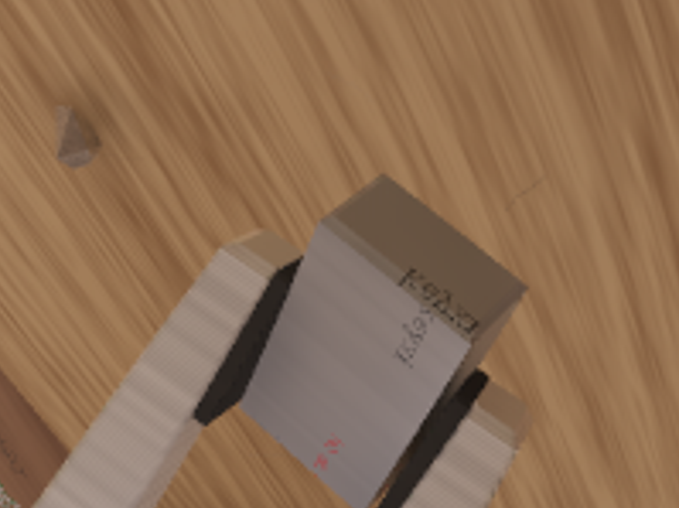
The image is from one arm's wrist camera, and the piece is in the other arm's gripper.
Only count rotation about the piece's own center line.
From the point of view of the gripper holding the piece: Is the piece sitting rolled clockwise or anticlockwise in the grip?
anticlockwise
